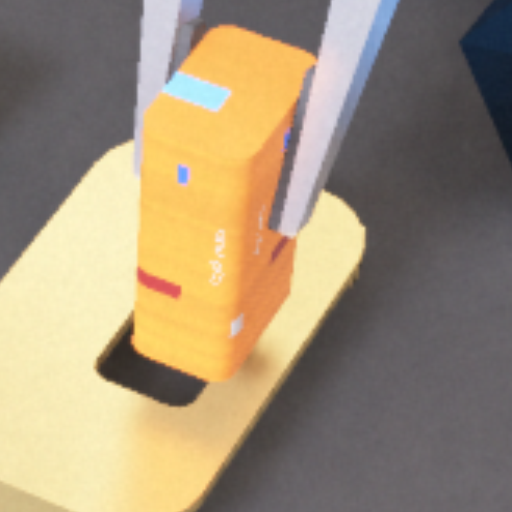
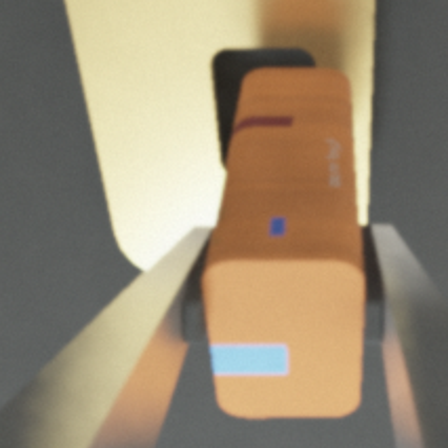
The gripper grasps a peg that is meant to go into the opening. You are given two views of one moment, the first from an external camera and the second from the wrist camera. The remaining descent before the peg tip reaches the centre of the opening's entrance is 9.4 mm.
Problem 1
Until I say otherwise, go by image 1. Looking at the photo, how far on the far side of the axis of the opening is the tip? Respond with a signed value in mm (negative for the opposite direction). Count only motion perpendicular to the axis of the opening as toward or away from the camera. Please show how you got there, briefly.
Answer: Image 1: tip at [212, 315], opening at [174, 339]
Image 2: tip at [298, 139], opening at [265, 116]
Let g be the gap along the axis, d the offset away from image 1's camera, and s the offset to the right in image 1
s ≈ 6.6 mm
In image 1 it looks 4.8 mm out along the axis: 0.7 g + 0.71 d - 0.01 s = 4.8
In image 2 it looks 3.4 mm out along the axis: 0.51 g - 0.72 d - 0.47 s = 3.4
Solving: g = 9.4 mm, d = -2.4 mm
=> -2.4
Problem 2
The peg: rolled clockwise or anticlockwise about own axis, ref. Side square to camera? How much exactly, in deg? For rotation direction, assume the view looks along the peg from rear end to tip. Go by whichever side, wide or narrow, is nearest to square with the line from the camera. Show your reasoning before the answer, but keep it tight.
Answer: Across its tip, its midline runs from [163, 295] to [262, 334]
Square to the camera, that would run from [157, 310] to [267, 319]
So it's rolled about 23° clockwise
=> Clockwise, 23°
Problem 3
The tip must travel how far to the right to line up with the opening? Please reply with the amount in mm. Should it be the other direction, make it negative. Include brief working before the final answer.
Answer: Tip at [212, 315], opening at [174, 339]
Gap along the axis ≈ 9.4 mm
Pushed straight in, it lands at [209, 351]
Its miss has a component of 35.9 px to the right
Scale that way ≈ 5.47 px/mm
Offset = 35.9 / 5.47 = 6.6 mm
=> -6.6
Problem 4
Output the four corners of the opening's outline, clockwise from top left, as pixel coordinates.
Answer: [162, 269], [260, 308], [186, 413], [86, 372]
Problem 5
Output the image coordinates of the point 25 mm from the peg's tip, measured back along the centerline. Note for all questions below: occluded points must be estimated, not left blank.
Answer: [221, 209]
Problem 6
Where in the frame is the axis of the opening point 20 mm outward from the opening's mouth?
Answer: [179, 259]
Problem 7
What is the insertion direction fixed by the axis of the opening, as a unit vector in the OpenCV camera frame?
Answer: [-0.02, 0.56, 0.83]
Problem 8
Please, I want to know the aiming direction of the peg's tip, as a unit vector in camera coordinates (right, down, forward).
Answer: [-0.02, 0.56, 0.83]
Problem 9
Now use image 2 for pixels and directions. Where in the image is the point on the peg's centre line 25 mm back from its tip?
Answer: [293, 223]
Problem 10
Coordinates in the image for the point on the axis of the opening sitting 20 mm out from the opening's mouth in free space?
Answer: [257, 174]
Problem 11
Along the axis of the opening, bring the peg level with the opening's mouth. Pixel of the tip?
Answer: [300, 114]
